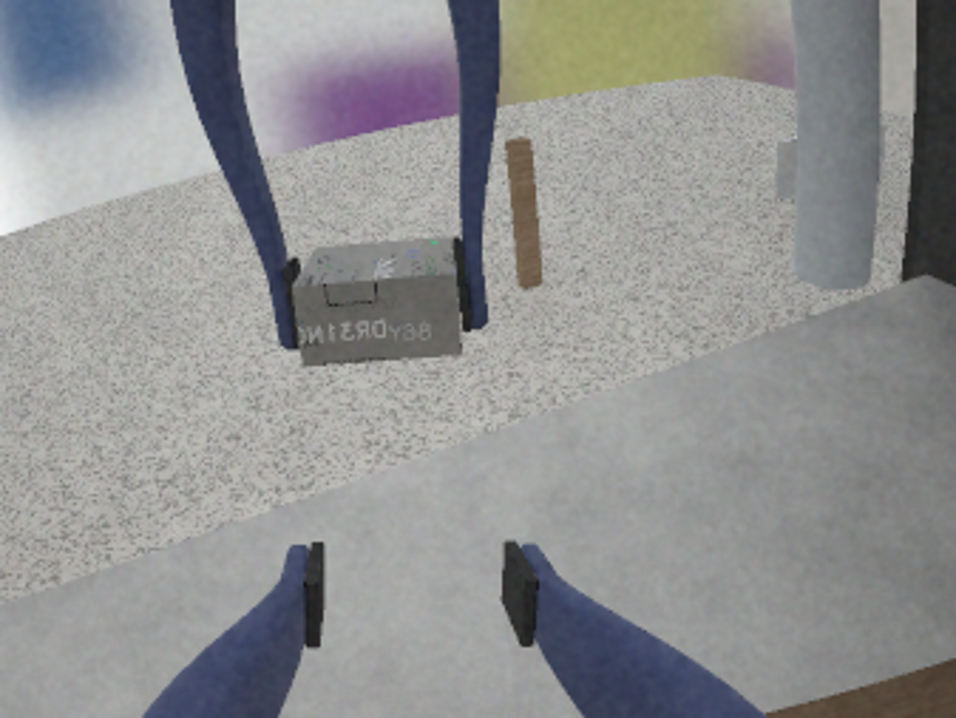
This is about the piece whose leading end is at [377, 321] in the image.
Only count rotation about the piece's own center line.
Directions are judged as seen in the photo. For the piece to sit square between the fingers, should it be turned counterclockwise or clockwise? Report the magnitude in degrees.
Counterclockwise, 2 deg
